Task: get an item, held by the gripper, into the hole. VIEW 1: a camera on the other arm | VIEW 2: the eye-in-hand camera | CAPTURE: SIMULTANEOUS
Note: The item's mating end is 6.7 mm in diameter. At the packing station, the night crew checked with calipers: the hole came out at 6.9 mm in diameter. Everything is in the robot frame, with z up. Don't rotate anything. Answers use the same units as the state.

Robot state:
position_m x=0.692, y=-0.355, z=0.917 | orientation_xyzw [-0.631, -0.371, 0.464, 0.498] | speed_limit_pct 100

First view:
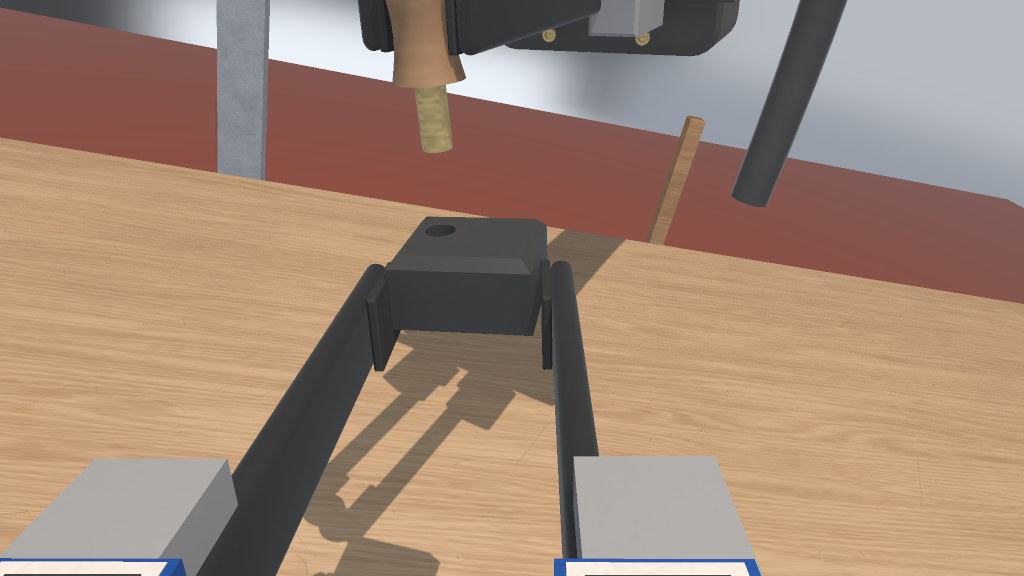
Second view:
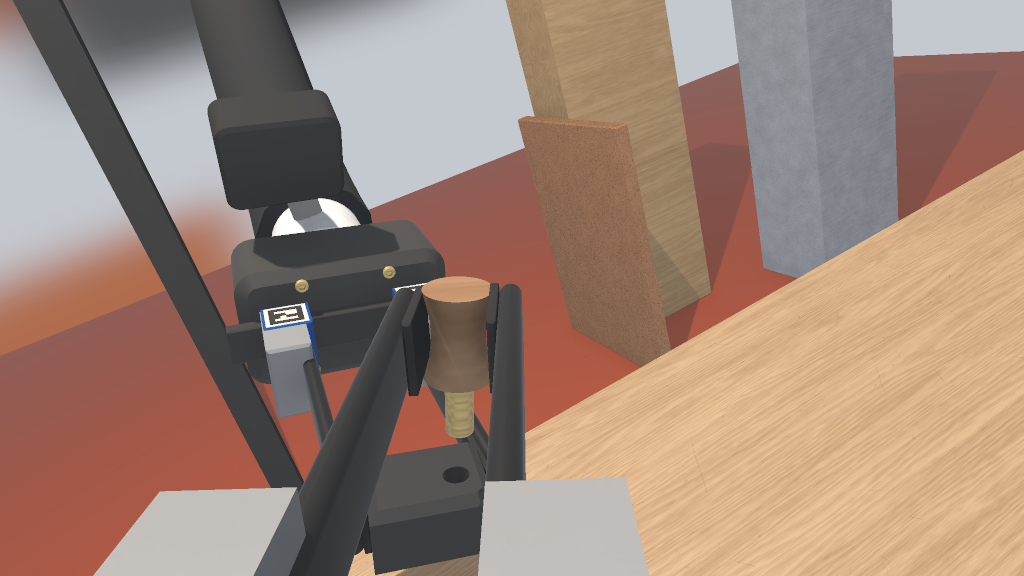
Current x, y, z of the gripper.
x=0.692, y=-0.355, z=0.917
